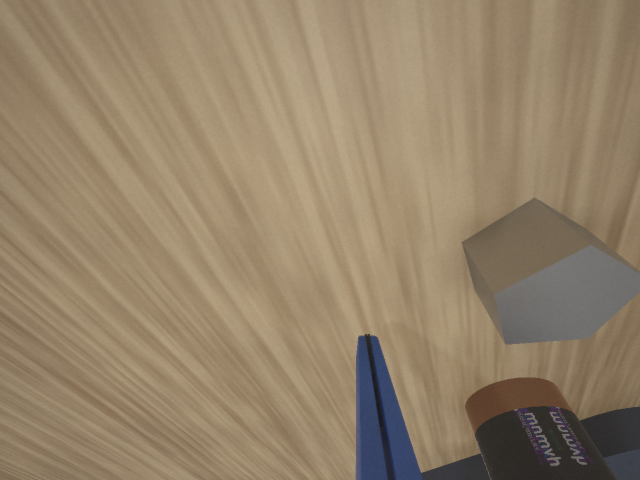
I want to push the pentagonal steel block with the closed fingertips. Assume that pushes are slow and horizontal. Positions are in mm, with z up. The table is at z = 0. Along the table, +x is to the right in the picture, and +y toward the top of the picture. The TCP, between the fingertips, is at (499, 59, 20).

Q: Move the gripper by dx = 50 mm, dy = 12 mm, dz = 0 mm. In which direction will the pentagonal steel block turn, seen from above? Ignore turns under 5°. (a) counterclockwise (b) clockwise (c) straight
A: a

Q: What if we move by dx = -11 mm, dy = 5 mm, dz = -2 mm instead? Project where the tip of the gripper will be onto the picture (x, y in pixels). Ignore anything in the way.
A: (337, 328)

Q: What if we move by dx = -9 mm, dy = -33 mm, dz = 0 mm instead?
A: (339, 389)

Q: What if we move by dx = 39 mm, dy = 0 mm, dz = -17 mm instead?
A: (456, 308)
